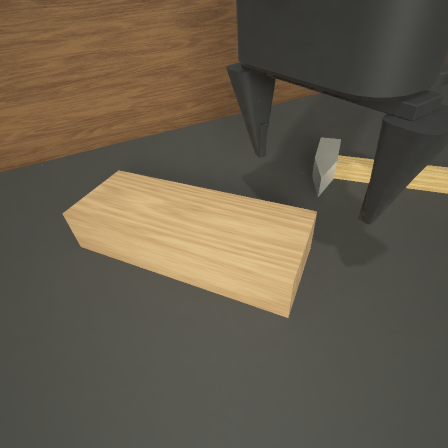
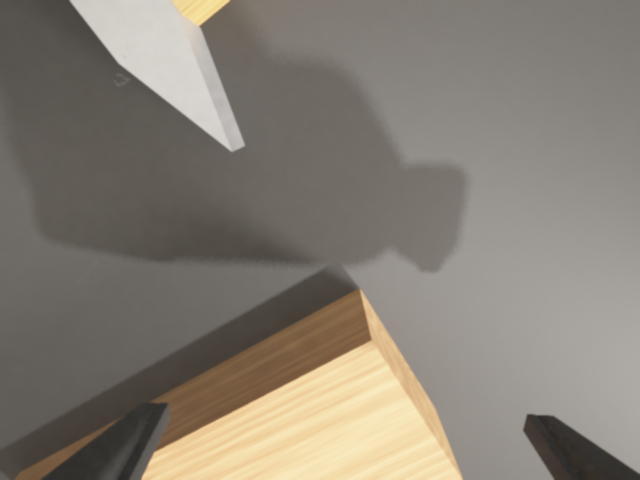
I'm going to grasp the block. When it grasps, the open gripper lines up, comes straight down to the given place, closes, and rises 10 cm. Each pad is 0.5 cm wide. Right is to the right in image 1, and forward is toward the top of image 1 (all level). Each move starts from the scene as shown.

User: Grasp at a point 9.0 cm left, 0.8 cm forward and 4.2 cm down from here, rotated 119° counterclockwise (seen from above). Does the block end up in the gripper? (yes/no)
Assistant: yes

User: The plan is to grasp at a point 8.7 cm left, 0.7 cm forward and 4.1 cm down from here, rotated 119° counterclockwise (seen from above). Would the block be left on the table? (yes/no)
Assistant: no

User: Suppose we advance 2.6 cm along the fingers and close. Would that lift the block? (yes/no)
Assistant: no

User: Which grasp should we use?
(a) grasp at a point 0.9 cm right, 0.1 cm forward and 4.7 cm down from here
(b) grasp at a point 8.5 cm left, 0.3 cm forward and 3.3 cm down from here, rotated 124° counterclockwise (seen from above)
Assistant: (b)

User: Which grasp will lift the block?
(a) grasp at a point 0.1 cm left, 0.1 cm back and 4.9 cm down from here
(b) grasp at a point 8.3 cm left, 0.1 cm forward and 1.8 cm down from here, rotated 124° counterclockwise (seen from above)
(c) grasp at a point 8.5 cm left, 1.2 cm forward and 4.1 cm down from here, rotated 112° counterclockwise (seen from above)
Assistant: (c)

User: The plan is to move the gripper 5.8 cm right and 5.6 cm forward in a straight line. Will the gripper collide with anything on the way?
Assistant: No

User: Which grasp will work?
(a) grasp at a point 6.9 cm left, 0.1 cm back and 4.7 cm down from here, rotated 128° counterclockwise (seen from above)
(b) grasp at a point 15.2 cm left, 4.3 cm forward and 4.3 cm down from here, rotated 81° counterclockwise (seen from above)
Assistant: (a)

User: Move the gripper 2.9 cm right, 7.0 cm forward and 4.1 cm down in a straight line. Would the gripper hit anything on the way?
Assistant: No.

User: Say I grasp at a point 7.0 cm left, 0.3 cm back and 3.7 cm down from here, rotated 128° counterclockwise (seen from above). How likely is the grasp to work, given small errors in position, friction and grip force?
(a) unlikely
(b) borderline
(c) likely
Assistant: c
